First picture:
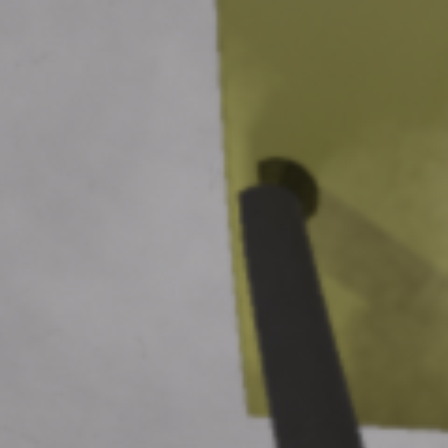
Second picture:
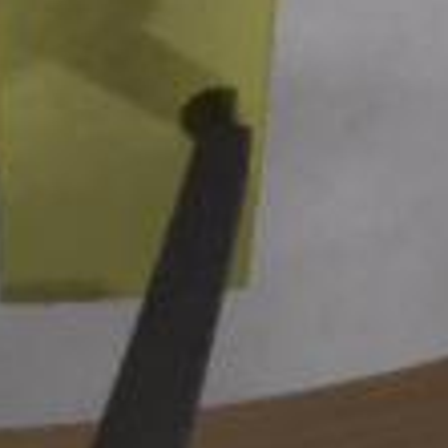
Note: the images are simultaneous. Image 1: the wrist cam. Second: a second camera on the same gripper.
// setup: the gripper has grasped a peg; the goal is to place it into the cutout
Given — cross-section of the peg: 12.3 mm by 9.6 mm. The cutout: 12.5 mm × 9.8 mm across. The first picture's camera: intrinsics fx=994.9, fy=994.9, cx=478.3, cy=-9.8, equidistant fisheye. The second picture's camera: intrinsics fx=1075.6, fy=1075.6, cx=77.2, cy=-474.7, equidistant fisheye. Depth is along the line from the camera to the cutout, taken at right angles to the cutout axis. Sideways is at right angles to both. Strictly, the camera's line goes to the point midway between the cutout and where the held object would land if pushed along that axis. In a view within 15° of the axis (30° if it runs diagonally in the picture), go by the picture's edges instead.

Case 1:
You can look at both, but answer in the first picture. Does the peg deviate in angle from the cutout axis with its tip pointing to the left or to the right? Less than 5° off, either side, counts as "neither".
left
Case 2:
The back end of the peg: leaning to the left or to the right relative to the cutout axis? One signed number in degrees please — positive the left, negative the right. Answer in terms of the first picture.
-20
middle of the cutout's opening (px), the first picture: [281, 193]
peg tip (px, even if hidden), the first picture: [262, 216]
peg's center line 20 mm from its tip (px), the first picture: [278, 300]
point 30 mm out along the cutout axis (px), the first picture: [233, 292]
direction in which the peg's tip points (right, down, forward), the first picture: [-0.28, -0.37, 0.89]
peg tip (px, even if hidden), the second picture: [230, 151]
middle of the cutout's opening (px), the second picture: [215, 116]
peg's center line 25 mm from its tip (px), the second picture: [210, 232]
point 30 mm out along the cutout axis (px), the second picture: [253, 226]
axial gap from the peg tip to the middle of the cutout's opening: 9.4 mm
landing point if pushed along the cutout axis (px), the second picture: [219, 119]
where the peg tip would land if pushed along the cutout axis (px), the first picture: [276, 189]
